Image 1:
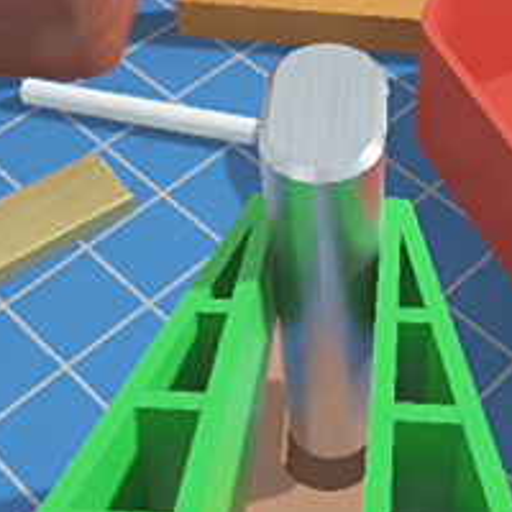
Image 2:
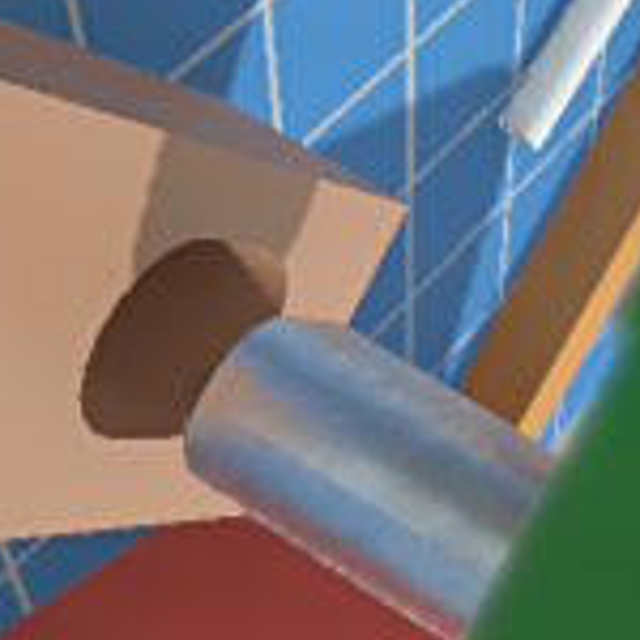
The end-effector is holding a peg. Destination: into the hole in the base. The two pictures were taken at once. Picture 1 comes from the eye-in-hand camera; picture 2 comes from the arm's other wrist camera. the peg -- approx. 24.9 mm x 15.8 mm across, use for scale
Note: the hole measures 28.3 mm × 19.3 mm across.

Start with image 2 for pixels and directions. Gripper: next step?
It's lined up and straight, so push it straight in.

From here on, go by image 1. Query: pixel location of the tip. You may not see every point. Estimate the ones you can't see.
(333,400)

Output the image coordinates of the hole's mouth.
(331,423)

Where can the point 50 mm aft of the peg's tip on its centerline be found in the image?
(328,231)

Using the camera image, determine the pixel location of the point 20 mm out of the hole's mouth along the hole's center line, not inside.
(329,368)

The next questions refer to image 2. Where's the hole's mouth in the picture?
(191,342)

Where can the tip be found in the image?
(263,392)

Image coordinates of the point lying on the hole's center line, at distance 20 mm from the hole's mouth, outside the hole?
(377,458)

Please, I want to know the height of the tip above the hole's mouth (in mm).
7.9 mm

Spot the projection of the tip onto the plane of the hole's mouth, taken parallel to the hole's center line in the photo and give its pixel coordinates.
(191,347)

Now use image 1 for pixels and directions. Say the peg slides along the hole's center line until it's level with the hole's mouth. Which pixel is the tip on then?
(334,420)

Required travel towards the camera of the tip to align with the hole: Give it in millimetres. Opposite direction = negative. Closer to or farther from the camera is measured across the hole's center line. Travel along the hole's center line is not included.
0.5
